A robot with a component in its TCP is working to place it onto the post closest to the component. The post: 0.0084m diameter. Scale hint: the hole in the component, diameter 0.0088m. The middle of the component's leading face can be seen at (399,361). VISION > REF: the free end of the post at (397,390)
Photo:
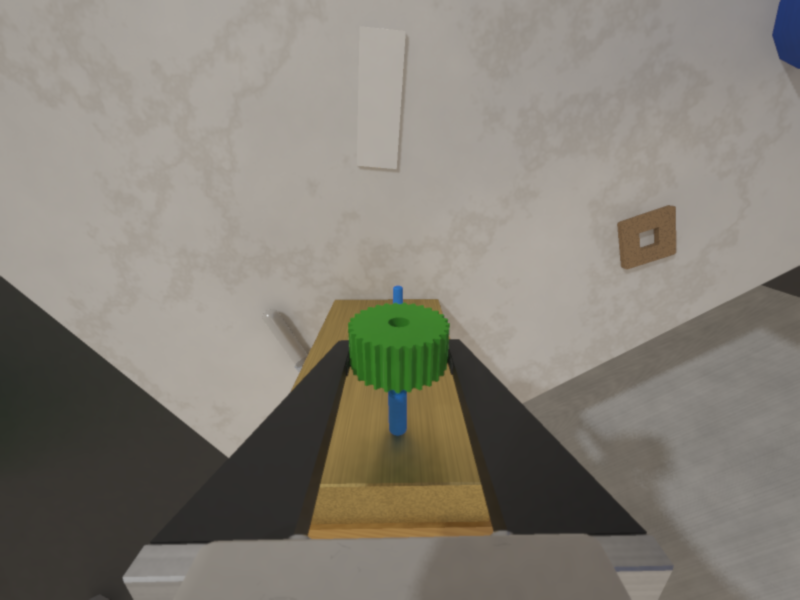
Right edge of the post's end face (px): (404,390)
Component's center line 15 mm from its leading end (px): (398,330)
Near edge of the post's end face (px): (397,395)
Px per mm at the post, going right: 2.3
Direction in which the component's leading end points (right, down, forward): [0.00, 0.92, 0.38]
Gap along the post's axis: 14.5 mm
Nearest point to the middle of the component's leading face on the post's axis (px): (396,363)
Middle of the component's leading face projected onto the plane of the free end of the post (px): (399,389)

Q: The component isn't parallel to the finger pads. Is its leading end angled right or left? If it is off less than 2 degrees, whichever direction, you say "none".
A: none

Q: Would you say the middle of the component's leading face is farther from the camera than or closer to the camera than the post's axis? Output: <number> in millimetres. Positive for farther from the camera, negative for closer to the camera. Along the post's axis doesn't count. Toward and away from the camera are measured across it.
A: +0.8

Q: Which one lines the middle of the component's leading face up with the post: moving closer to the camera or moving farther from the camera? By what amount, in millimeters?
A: Closer, 0.8 mm
